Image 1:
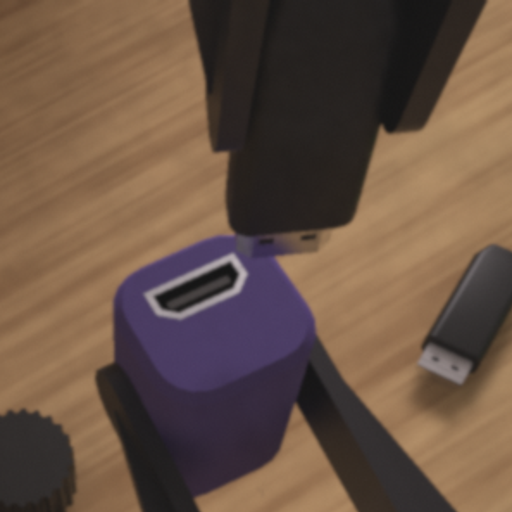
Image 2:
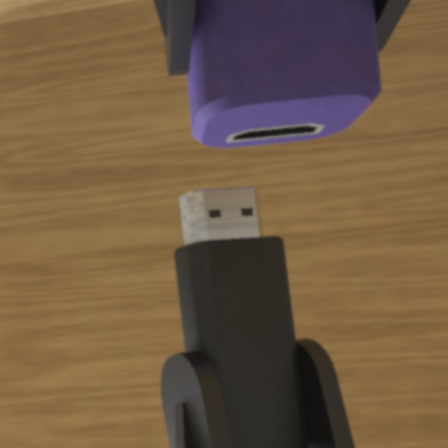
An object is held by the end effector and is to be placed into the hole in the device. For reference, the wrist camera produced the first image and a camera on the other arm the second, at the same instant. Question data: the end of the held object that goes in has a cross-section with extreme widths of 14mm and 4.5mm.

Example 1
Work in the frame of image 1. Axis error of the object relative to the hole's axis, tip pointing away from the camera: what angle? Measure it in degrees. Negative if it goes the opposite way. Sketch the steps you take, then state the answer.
If it were straight, the object would be seen about 38° from end-on
It's seen about 36° from end-on
Its rear end leans 38 - 36 = 2° closer to the camera, so its tip points farther from the camera
=> 2
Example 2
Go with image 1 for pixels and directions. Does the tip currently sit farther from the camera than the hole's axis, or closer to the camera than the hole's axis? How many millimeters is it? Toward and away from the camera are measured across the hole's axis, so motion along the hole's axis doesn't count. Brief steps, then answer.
Image 1: tip at (282, 244), hole at (199, 289)
Image 2: tip at (221, 191), hole at (275, 132)
Let g be the gap along the axis, d the offset away from image 1's camera, and s the offset to the right in image 1
s ≈ 11.6 mm
In image 1 it looks 7.6 mm out along the axis: 0.57 g + 0.82 d - 0.05 s = 7.6
In image 2 it looks 8.4 mm out along the axis: 0.97 g + 0.17 d - 0.19 s = 8.4
Solving: g = 10.5 mm, d = 2.7 mm
=> 2.7 mm farther
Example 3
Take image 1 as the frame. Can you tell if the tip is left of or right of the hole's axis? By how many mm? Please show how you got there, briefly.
Tip at (282, 244), hole at (199, 289)
Gap along the axis ≈ 10.6 mm
Pushed straight in, it lands at (272, 285)
Its miss has a component of 72.1 px right
Scale that way ≈ 6.22 px/mm
Offset = 72.1 / 6.22 = 11.6 mm
=> 11.6 mm right
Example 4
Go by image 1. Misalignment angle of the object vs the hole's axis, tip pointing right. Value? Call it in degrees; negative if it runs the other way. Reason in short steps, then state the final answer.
Tip at (282, 244)
30 mm back along its center line: (309, 97)
If it were straight, that would be at (315, 93)
The difference has a component of 5.8 px left
At about 8.17 px/mm, that's 5.8 / 8.17 = 0.7 mm
Its rear end leans asin(0.7 / 30) = 1° that way, so its tip points right
=> 1
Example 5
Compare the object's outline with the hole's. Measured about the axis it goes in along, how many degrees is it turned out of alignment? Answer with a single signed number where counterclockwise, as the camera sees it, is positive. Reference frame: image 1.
-23 degrees
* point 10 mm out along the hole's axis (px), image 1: (203, 251)
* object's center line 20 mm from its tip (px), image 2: (235, 306)
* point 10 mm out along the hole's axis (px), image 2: (280, 188)
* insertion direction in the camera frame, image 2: [-0.07, -1.00, 0.04]
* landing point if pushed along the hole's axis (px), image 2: (216, 130)
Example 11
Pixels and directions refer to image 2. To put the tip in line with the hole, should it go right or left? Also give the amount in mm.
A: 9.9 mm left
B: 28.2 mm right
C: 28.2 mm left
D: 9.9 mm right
D
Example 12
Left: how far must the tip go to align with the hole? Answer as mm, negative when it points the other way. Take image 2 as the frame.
-9.9
